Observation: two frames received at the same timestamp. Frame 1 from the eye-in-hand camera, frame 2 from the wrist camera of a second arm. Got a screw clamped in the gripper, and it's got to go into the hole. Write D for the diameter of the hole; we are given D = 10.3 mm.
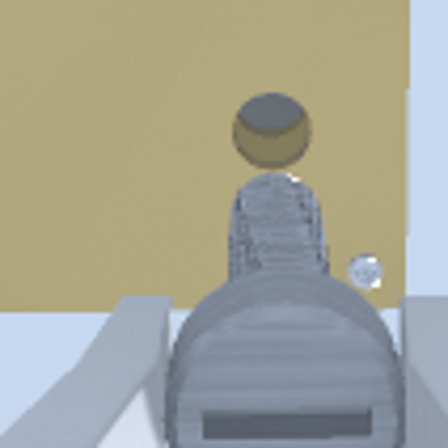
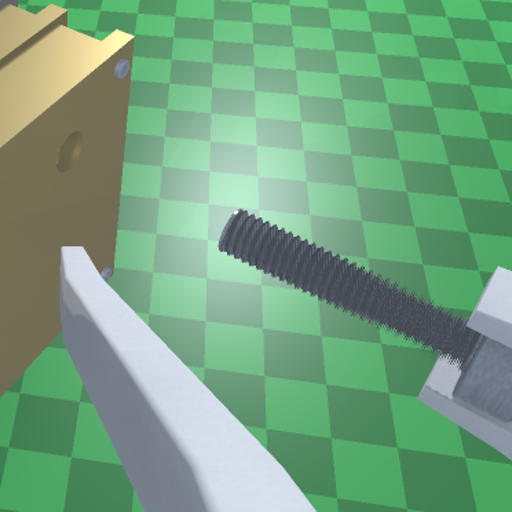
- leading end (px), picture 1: (275, 215)
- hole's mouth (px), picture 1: (272, 131)
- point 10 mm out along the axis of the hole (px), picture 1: (272, 150)
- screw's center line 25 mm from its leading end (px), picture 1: (279, 287)
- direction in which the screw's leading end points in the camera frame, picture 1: [-0.03, -0.27, 0.96]
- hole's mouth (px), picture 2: (70, 151)
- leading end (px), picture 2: (229, 229)
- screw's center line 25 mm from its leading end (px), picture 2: (347, 286)
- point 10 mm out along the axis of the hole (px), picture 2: (106, 169)
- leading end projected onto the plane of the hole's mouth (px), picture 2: (70, 151)
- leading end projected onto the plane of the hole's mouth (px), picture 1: (272, 132)
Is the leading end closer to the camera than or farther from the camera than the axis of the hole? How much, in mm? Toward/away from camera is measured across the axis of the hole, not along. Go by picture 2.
0.0 mm
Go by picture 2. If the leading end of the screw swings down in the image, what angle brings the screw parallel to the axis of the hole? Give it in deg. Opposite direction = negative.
0
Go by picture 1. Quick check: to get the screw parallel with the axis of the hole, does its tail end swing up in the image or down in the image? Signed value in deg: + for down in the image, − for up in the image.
0
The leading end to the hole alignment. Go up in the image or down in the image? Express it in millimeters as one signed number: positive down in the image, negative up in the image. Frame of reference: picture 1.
0.0
